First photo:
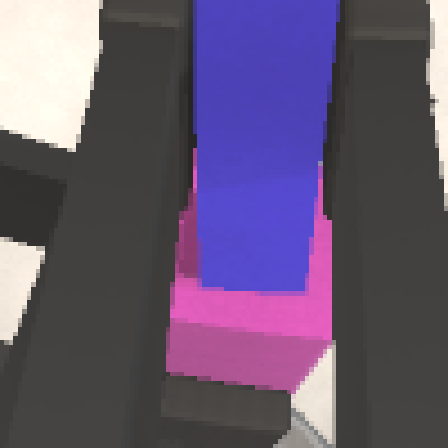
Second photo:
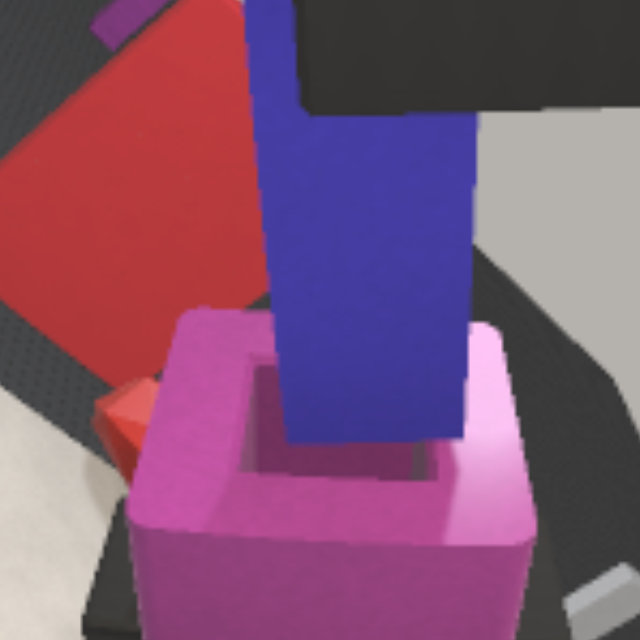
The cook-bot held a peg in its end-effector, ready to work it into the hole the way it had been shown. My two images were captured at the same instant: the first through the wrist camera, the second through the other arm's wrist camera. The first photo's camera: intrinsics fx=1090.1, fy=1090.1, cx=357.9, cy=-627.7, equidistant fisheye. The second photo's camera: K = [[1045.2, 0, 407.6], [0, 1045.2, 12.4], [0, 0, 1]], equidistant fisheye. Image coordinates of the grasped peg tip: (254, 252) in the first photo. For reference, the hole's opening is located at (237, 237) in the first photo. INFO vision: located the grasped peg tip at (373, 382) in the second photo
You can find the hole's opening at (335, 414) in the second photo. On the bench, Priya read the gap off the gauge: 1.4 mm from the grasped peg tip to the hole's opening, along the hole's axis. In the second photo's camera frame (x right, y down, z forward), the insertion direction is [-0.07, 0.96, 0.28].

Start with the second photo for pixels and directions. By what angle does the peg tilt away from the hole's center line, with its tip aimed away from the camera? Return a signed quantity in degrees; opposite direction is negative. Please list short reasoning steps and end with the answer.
If it were straight, the peg would be seen about 53° from end-on
It's seen about 44° from end-on
Its tail end leans 53 - 44 = 9° toward the camera, so its tip points away from the camera
Final answer: 9
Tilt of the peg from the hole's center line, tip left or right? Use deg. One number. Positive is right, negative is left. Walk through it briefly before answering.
Tip at (373, 382)
10 mm back along its center line: (369, 265)
If it were straight, that would be at (382, 250)
The difference has a component of 12.0 px left
At about 16.84 px/mm, that's 12.0 / 16.84 = 0.7 mm
Its tail end leans asin(0.7 / 10) = 4° that way, so its tip points right
Final answer: 4
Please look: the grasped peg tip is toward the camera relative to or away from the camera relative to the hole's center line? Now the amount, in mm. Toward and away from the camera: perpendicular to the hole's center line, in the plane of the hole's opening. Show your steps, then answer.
The second photo: tip at (373, 382), hole at (335, 414)
The first photo: tip at (254, 252), hole at (237, 237)
Let g be the gap along the axis, d the offset away from the second photo's camera, and s the offset to the right in the second photo
s ≈ 2.3 mm
In the second photo it looks 2.2 mm out along the axis: 0.78 g + 0.62 d - 0.01 s = 2.2
In the first photo it looks 2.3 mm across the axis (right is positive): 0.97 d + 0.24 s = 2.3
Solving: g = 1.4 mm, d = 1.8 mm
Final answer: 1.8 mm away
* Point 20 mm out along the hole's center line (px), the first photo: (273, 153)
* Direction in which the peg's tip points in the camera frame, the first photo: [-0.08, 0.97, 0.23]
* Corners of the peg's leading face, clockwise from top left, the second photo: (293, 328), (450, 323), (464, 441), (287, 446)
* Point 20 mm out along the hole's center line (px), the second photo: (349, 128)
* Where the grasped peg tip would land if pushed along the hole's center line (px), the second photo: (372, 399)
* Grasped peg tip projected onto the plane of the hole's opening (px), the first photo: (251, 257)
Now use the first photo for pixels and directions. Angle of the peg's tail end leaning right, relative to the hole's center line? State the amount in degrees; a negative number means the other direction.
-10
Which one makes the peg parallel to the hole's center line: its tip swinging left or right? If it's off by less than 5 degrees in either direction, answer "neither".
Left
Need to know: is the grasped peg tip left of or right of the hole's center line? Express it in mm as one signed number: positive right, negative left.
2.3
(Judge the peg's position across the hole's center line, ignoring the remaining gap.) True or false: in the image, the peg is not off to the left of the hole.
True
